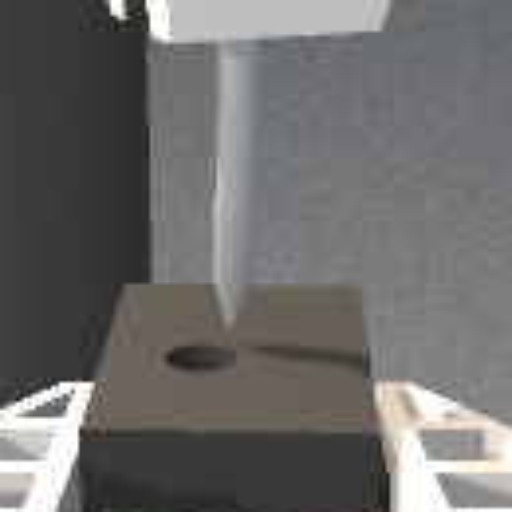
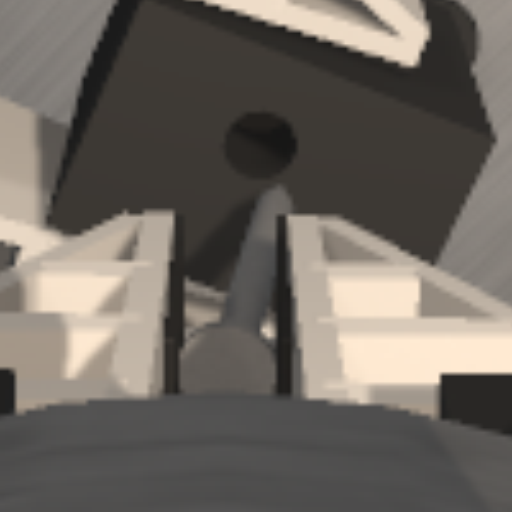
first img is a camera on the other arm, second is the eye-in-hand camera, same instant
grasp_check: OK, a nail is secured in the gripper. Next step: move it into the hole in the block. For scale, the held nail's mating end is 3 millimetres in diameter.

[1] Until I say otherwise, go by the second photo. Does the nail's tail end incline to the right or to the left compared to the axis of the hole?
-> left
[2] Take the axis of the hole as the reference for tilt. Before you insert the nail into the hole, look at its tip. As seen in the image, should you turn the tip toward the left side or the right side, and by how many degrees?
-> The left side, 7 degrees
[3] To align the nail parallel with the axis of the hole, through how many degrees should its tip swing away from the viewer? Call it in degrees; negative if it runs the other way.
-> -1
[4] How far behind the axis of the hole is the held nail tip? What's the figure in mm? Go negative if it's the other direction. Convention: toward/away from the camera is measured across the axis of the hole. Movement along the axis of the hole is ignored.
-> 3.1
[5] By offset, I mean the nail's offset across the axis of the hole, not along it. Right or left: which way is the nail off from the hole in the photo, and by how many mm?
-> Right, 1.6 mm
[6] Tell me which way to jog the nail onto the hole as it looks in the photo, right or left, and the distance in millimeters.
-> Left, 1.6 millimeters
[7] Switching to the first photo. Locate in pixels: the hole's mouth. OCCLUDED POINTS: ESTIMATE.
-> (202, 357)
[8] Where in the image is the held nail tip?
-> (230, 326)
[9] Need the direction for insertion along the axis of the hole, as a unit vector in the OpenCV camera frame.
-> [0.00, 0.97, 0.25]
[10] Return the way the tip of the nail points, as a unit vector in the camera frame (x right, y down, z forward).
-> [-0.03, 0.93, 0.36]
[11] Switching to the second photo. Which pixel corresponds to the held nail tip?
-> (280, 187)
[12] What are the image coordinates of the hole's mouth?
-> (260, 145)
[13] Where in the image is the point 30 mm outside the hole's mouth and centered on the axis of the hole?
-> (263, 309)
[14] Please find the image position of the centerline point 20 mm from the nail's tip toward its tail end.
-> (250, 290)
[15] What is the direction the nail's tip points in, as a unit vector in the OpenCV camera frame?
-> [0.09, -0.25, 0.96]
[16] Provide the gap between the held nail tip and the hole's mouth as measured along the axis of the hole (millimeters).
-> 1.6 mm
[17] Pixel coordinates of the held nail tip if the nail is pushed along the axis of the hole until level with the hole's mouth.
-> (280, 180)
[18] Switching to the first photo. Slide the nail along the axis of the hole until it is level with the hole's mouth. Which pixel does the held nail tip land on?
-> (230, 345)
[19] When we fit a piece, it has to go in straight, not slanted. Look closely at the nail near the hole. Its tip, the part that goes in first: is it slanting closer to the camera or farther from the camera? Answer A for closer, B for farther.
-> B
